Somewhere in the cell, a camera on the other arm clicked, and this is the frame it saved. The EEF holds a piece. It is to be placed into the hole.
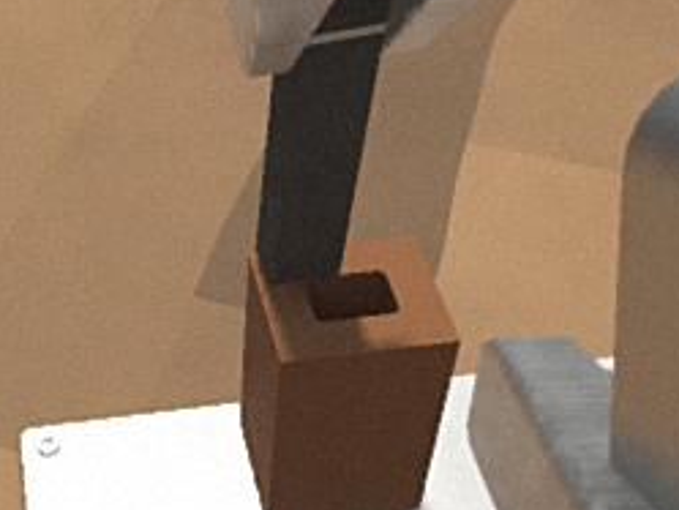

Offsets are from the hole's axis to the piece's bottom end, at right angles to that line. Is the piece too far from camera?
Yes

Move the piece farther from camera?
No

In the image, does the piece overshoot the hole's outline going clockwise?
No.

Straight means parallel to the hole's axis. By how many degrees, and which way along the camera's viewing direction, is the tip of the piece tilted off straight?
6° away from the camera

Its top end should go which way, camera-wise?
Away from the camera.

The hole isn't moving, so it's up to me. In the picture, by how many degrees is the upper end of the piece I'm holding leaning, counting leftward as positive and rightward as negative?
-2°

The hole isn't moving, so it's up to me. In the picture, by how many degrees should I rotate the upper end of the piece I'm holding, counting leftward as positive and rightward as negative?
2°

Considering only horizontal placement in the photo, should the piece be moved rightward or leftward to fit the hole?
It should be moved rightward.

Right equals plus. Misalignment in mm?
-8.8 mm
